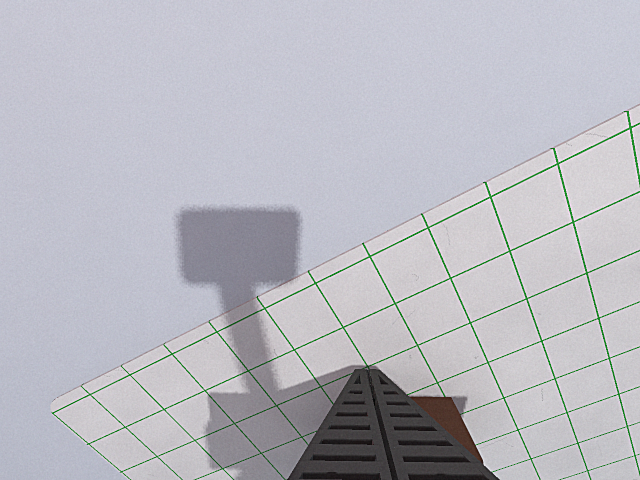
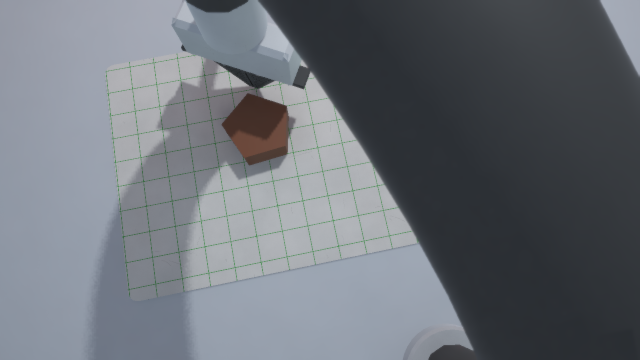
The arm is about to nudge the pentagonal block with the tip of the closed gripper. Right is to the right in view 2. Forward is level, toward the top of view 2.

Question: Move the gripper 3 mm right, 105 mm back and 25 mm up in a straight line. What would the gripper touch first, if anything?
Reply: The pentagonal block
